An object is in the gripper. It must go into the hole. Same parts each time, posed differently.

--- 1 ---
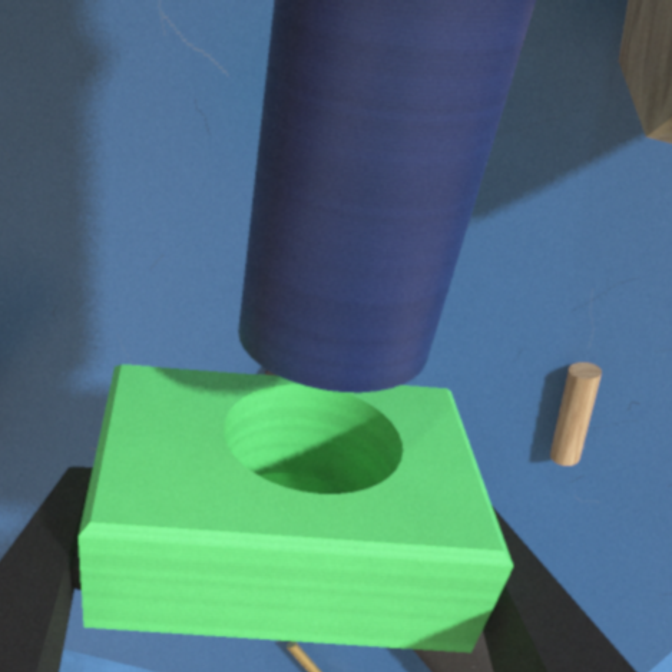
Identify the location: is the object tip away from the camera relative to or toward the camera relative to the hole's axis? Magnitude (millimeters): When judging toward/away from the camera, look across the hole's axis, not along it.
0.0 mm
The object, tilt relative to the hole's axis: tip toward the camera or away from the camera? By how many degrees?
0°
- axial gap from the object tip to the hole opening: 17.6 mm

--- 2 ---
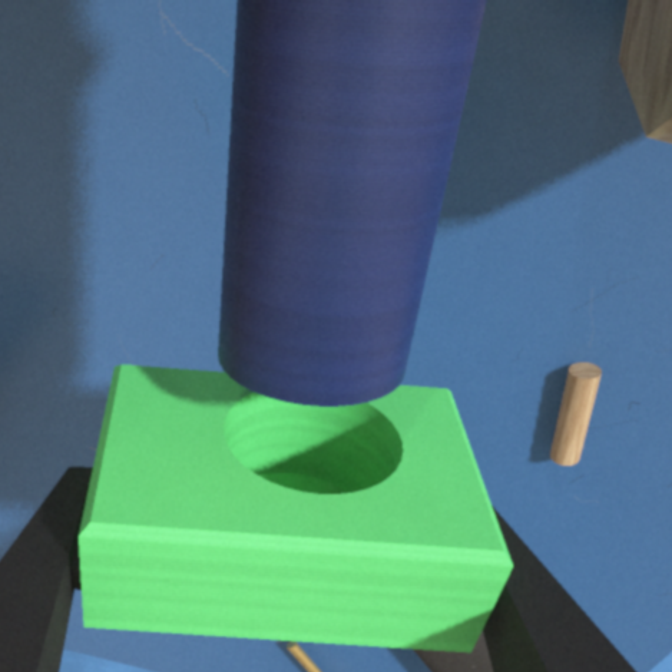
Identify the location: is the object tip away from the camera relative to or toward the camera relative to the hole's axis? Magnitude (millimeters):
0.8 mm toward
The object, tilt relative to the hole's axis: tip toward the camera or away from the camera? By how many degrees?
4° toward
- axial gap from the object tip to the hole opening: 14.1 mm

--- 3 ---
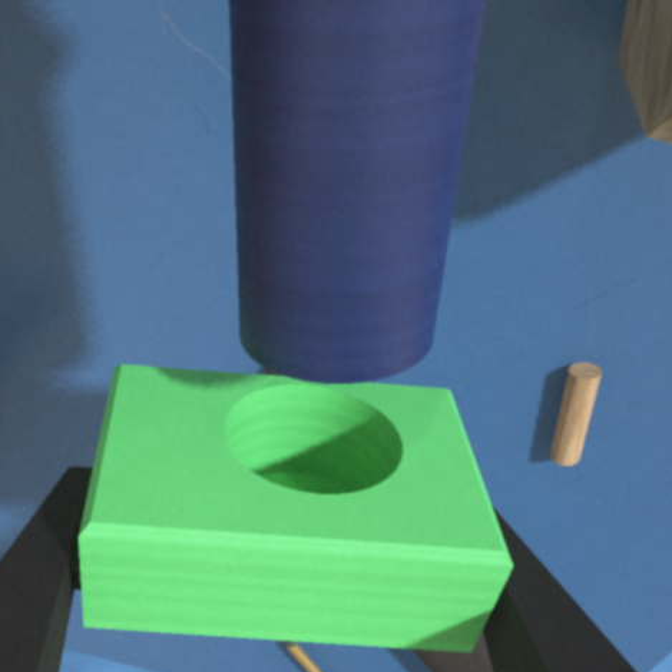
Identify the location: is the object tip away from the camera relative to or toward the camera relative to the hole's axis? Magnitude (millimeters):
0.0 mm
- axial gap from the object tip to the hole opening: 18.8 mm

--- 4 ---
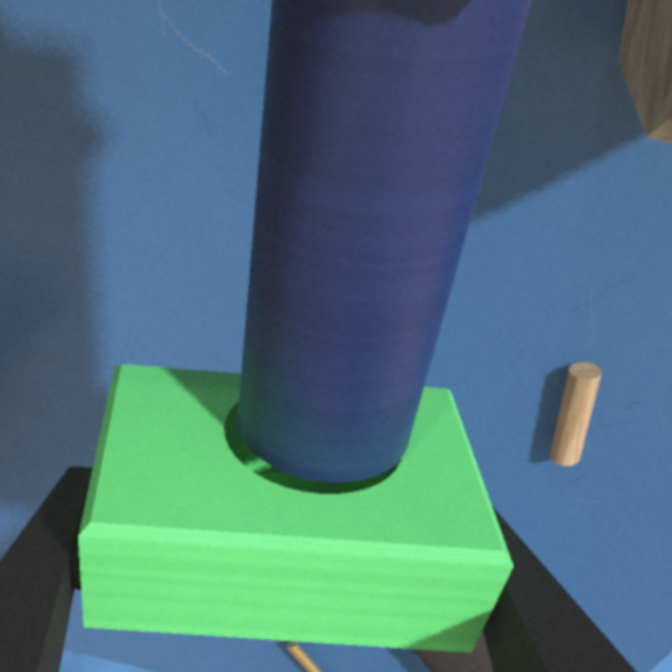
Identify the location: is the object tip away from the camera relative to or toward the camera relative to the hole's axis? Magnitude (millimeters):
1.8 mm away
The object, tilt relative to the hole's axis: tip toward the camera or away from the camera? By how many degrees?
1° away
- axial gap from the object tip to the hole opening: 1.0 mm

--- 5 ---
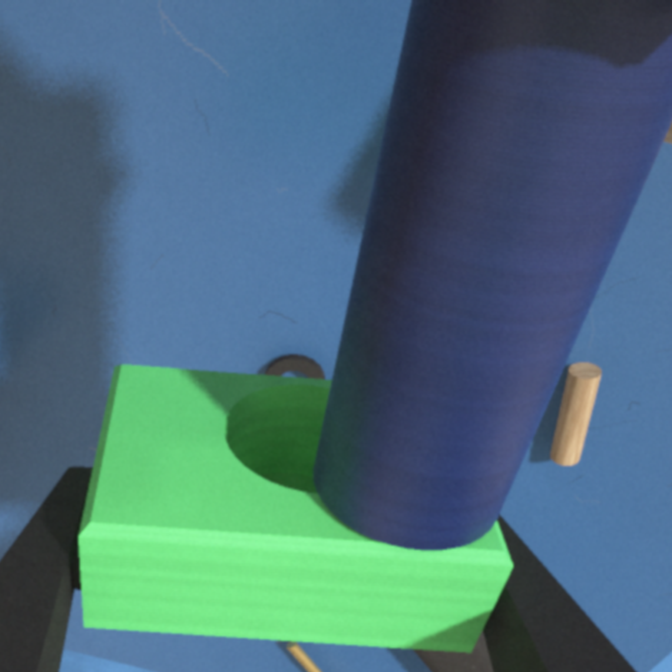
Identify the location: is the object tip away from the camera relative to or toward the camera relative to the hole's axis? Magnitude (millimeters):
8.4 mm toward
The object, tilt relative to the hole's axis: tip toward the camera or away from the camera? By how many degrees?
0°
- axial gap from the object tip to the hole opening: 1.1 mm

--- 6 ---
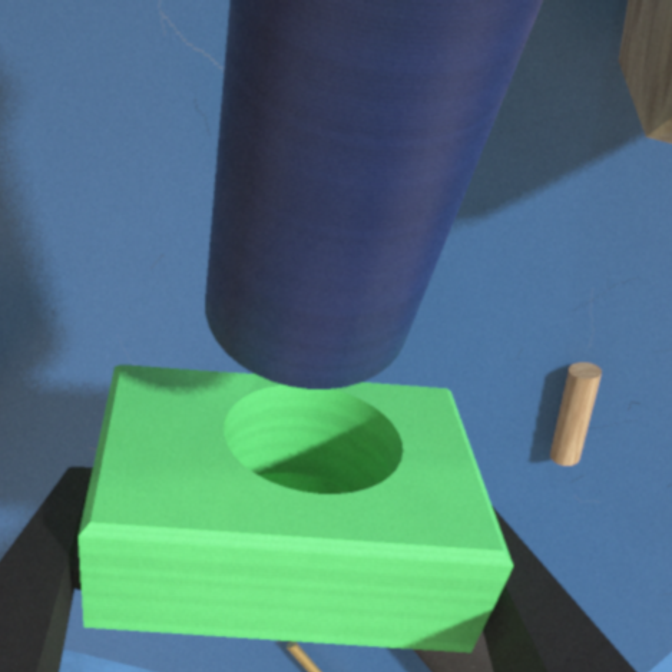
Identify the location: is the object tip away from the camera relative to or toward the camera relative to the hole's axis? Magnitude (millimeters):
5.7 mm toward
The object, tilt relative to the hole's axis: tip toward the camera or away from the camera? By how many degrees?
16° away
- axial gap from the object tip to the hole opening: 24.4 mm

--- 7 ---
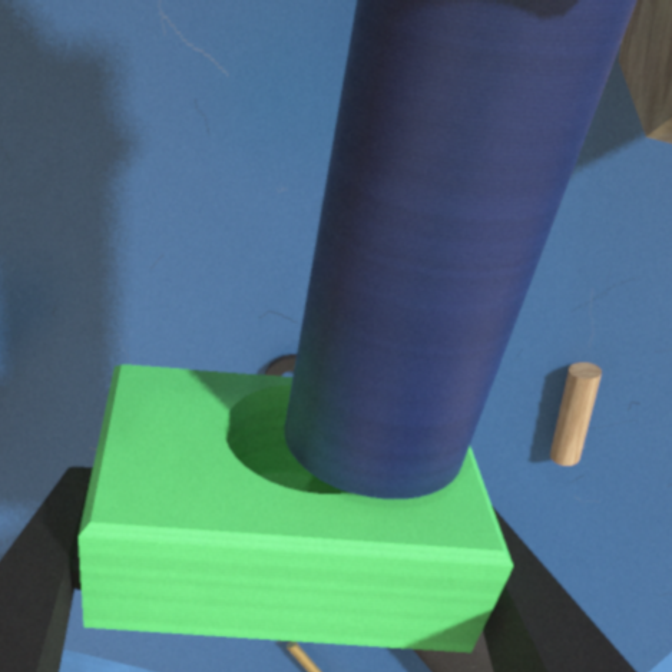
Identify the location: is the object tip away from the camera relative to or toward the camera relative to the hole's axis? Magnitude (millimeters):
1.9 mm toward
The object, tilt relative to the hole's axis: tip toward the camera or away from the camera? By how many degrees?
0°
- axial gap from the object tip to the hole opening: 2.8 mm

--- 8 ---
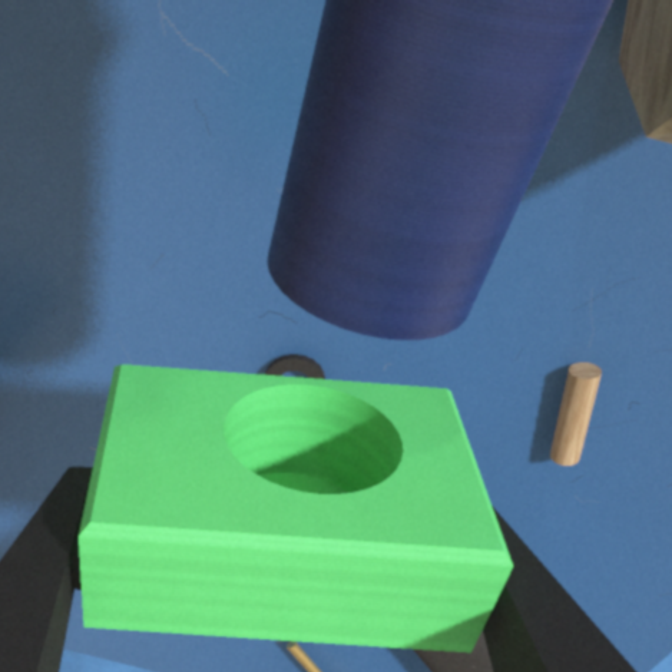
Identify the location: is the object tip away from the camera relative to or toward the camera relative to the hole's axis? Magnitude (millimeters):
2.8 mm toward
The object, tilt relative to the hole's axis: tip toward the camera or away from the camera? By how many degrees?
3° away
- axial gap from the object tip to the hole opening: 29.1 mm
